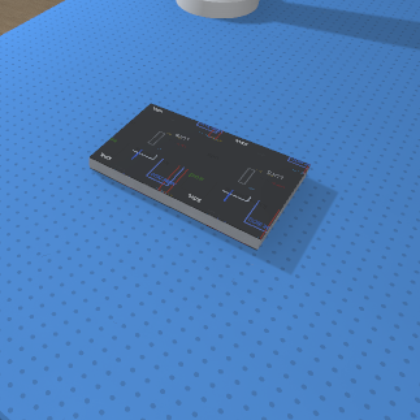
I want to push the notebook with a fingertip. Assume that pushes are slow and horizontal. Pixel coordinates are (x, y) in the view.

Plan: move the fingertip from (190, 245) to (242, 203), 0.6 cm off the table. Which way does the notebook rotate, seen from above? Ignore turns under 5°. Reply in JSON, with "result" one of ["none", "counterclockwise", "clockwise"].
{"result": "counterclockwise"}
